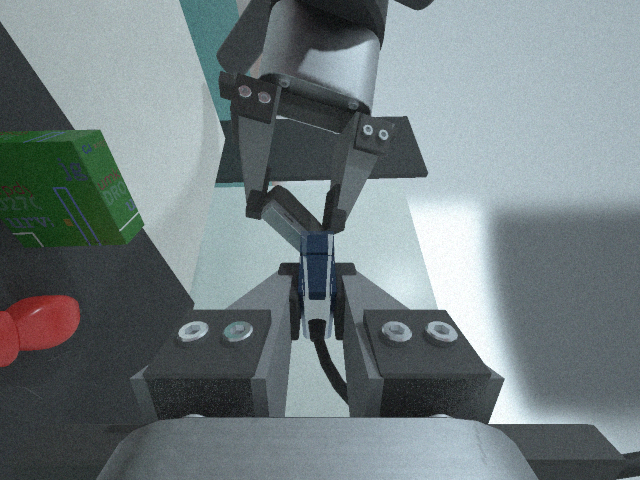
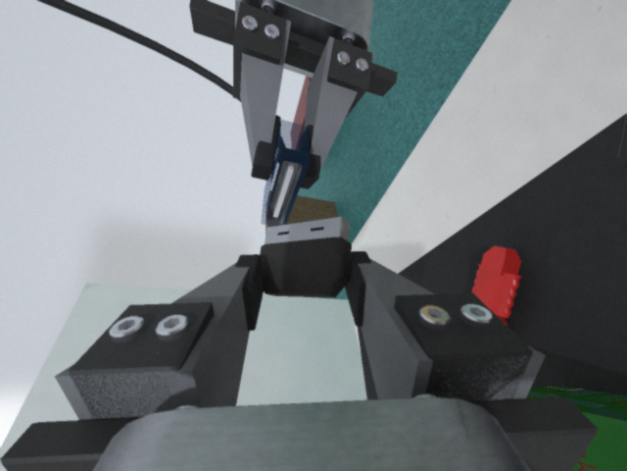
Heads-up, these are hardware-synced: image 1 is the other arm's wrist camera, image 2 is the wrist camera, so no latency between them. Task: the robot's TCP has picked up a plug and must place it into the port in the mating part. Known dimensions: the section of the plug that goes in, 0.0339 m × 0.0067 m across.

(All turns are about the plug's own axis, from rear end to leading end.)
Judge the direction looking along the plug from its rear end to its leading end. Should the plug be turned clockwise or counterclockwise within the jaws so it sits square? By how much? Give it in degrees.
clockwise, 32°
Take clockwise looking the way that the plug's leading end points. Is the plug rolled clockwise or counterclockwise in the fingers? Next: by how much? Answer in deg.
counterclockwise, 32°
